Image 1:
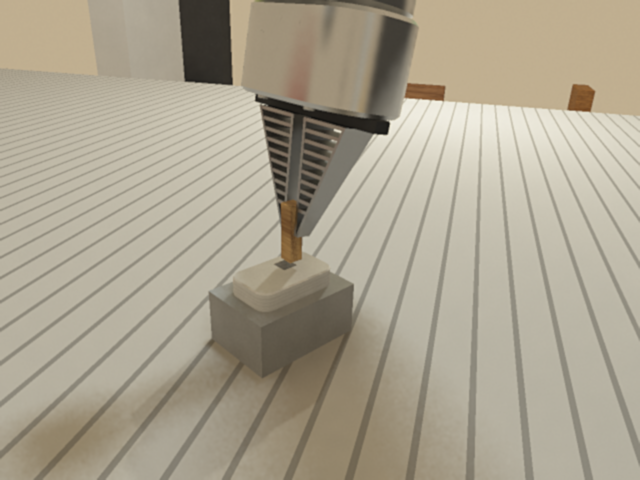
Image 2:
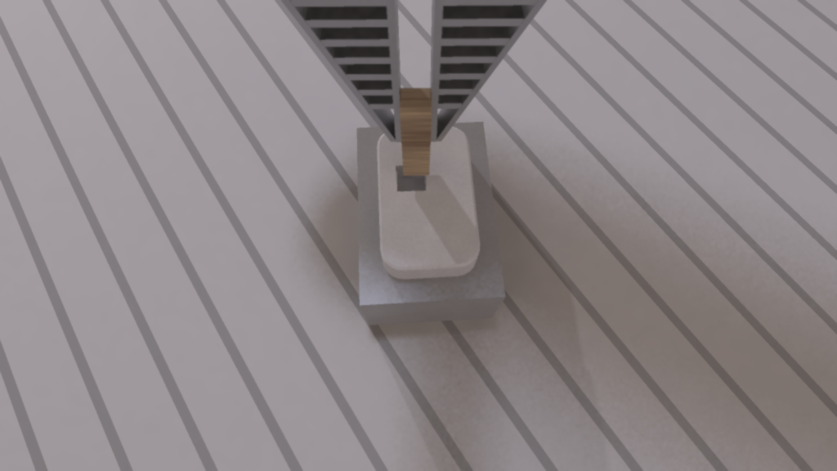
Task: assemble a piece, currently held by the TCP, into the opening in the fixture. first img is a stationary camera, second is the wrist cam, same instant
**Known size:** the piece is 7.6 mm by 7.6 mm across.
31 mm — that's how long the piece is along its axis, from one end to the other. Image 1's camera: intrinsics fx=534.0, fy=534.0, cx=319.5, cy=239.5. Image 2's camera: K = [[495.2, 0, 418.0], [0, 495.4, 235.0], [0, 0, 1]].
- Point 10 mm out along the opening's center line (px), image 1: (285, 247)
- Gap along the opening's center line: 3.0 mm
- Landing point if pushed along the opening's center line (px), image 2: (416, 169)
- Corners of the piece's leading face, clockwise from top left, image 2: (403, 153), (428, 153), (429, 175), (403, 175)
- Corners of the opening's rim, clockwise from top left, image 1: (273, 264), (286, 259), (297, 265), (284, 270)
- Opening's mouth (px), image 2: (411, 177)
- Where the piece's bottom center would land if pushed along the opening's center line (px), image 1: (291, 264)
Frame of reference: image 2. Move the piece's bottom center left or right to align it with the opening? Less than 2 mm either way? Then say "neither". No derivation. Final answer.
neither
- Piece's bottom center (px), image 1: (291, 259)
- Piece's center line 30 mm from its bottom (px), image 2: (415, 102)
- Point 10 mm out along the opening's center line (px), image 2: (410, 161)
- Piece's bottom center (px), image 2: (416, 164)
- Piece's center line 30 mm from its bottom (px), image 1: (291, 204)
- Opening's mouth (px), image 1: (285, 264)
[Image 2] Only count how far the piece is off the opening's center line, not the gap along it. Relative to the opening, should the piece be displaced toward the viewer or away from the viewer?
Toward the viewer
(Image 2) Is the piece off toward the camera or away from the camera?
away from the camera
